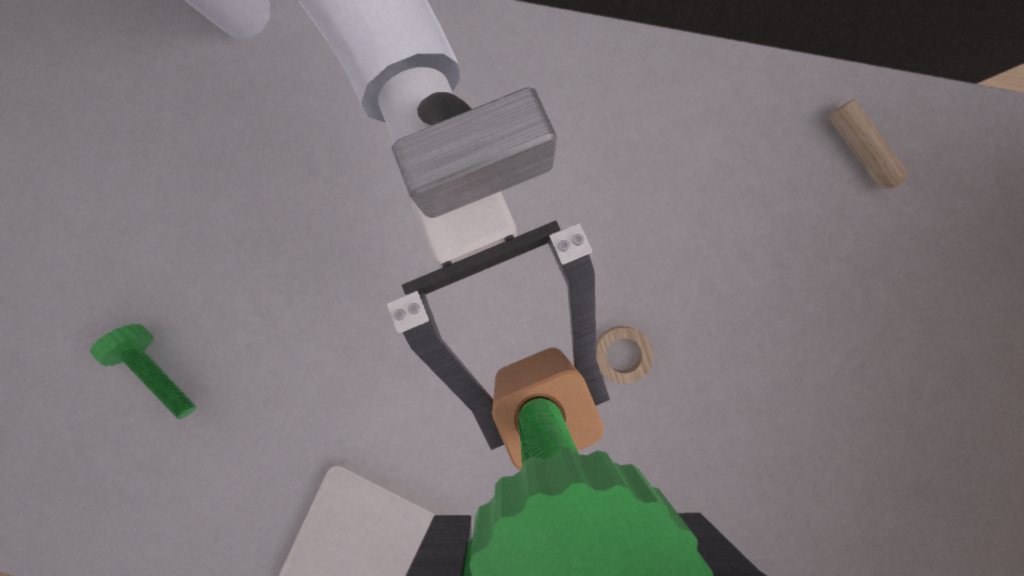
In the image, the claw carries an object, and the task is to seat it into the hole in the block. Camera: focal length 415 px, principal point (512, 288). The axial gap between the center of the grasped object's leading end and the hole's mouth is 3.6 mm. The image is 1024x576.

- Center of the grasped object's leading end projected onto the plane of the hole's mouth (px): (539, 417)
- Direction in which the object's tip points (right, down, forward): [-0.02, -0.01, 1.00]
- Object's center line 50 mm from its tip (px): (552, 470)

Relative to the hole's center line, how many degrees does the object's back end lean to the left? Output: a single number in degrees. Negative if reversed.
0.0

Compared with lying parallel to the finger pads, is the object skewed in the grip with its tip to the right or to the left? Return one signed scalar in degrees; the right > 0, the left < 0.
0.0
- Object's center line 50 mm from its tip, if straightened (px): (553, 470)
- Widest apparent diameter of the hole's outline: 45 px
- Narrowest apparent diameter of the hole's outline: 44 px
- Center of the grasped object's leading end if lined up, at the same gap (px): (540, 421)
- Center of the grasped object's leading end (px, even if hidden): (539, 419)
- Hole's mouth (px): (539, 419)
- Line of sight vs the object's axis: 18.8 degrees

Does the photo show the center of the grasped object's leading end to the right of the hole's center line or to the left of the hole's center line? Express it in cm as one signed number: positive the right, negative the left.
0.00
